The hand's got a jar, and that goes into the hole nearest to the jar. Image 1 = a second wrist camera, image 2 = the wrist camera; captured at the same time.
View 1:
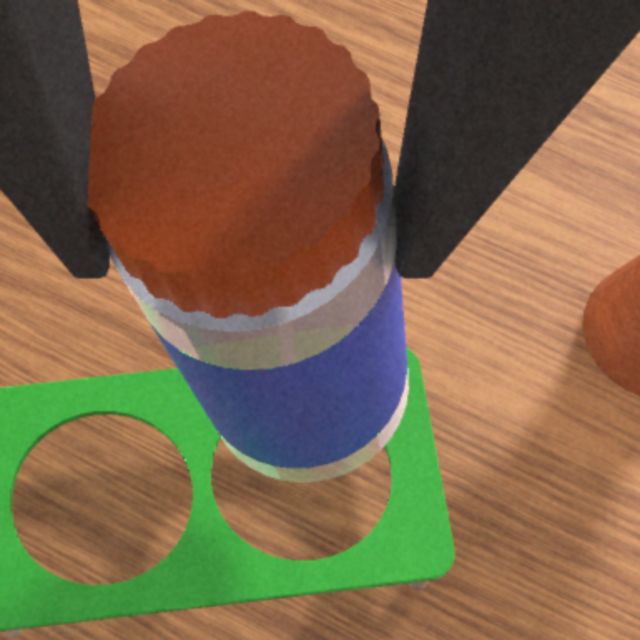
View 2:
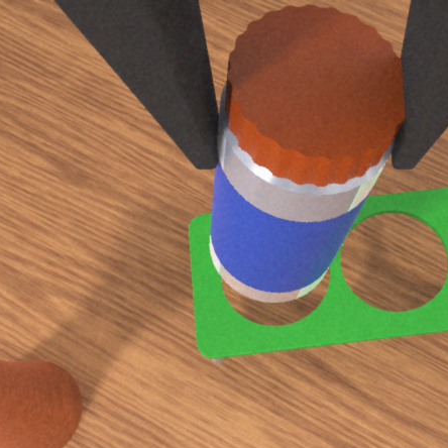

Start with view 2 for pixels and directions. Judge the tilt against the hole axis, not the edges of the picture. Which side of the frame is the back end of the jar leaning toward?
Right
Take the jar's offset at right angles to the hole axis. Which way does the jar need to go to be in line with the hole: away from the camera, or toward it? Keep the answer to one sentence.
It needs to go away from the camera.
